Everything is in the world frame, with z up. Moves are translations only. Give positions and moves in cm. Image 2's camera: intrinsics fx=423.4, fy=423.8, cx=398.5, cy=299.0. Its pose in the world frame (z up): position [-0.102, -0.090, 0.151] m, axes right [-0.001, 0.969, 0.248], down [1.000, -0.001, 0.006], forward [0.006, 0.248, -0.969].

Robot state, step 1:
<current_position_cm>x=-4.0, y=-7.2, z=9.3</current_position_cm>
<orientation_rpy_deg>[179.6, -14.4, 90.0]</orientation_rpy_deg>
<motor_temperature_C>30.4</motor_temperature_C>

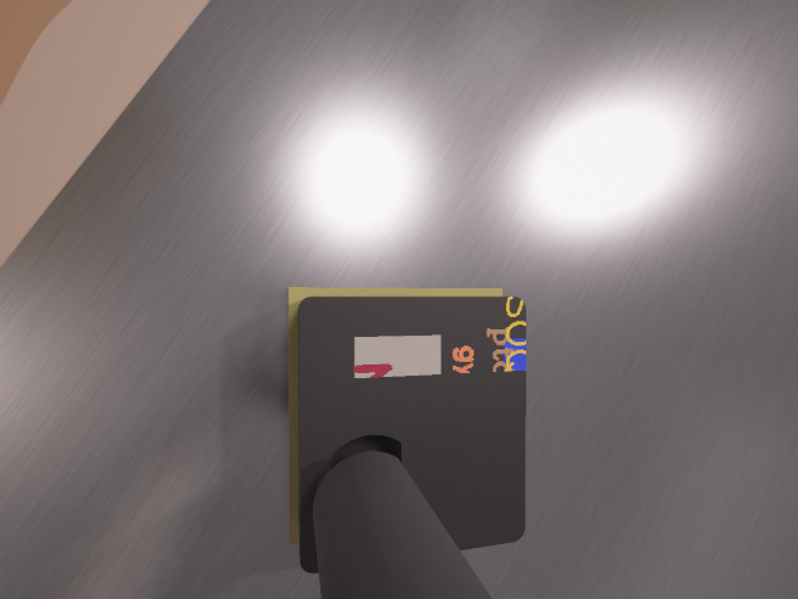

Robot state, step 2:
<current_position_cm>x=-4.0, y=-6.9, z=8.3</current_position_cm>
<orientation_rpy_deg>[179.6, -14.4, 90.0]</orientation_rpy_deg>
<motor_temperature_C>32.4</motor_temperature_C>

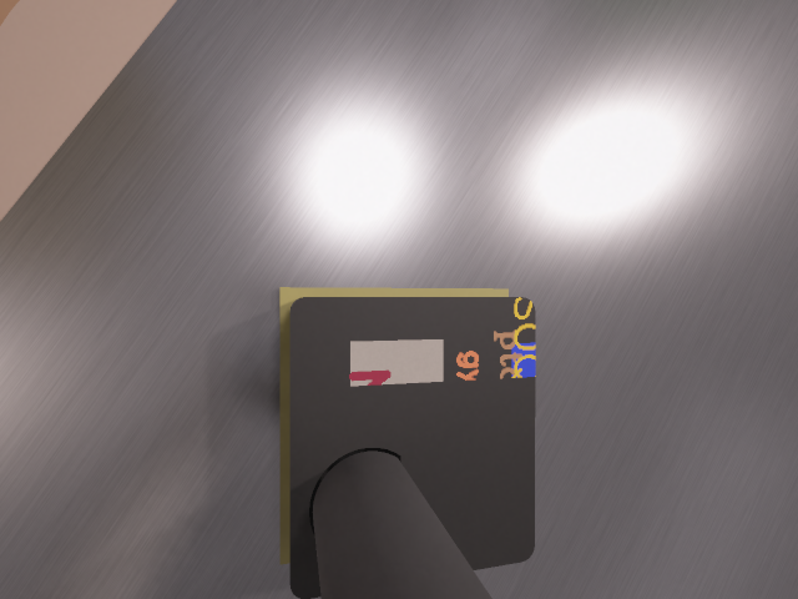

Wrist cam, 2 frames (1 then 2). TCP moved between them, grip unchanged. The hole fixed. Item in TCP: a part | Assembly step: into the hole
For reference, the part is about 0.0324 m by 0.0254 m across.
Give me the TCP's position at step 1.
x=-4.0, y=-7.2, z=9.3

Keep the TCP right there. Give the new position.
x=-4.0, y=-6.9, z=8.3

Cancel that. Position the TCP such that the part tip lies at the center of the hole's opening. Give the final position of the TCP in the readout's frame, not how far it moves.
x=-4.0, y=-6.9, z=8.3
